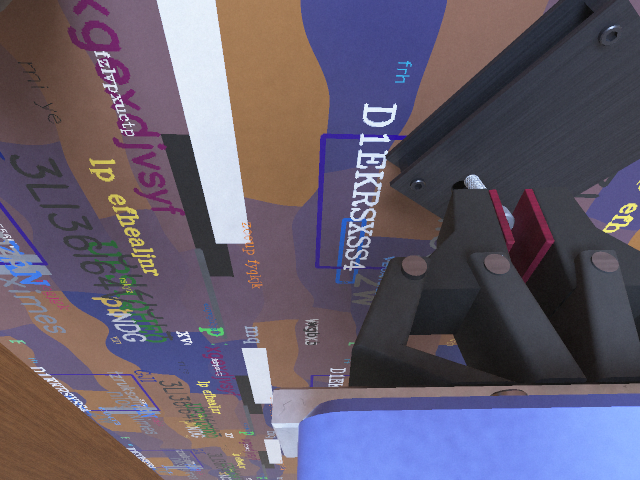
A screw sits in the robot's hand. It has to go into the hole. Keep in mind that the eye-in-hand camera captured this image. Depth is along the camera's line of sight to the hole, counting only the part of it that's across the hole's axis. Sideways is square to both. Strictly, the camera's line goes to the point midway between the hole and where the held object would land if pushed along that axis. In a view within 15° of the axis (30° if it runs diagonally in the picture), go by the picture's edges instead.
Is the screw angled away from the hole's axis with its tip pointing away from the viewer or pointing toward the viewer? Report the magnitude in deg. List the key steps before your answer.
If it were straight, the screw would be seen about 46° from end-on
It's seen about 36° from end-on
Its back end leans 46 - 36 = 10° toward the viewer, so its tip points away from the viewer
=> 10° away

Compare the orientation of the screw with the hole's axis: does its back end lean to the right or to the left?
Right

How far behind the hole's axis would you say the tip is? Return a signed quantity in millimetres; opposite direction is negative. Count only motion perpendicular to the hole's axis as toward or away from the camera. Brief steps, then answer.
Tip at (471, 180), hole at (460, 188)
Gap along the axis ≈ 4.4 mm
Pushed straight in, it lands at (467, 169)
Its miss has a component of 15.1 px toward the viewer
Scale that way ≈ 2.47 px/mm
Offset = 15.1 / 2.47 = 6.1 mm
=> -6.1
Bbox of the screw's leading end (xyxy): [463, 174, 478, 187]
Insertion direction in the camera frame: [-0.01, -0.77, 0.63]
